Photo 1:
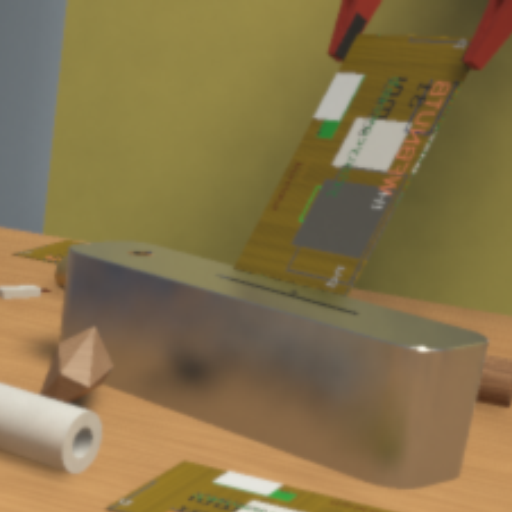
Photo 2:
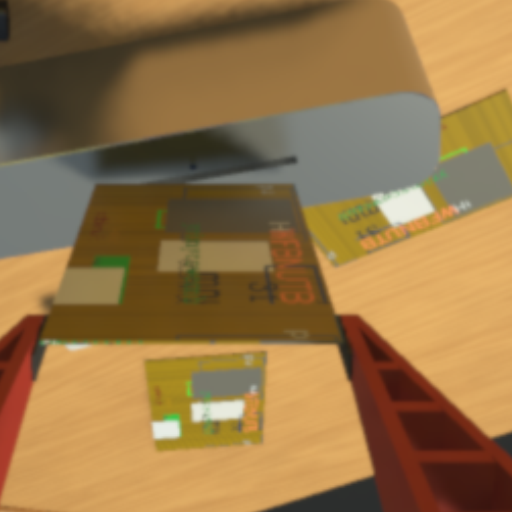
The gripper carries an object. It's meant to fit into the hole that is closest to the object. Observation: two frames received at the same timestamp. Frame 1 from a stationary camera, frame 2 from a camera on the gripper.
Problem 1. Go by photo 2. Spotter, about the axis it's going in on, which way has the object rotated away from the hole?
Clockwise
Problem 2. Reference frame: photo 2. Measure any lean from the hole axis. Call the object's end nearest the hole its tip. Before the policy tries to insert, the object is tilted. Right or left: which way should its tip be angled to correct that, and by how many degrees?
Left, 2 degrees
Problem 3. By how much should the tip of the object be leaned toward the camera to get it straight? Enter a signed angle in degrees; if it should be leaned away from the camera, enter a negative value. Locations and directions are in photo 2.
29°
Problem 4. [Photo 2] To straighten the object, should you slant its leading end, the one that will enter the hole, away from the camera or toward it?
toward
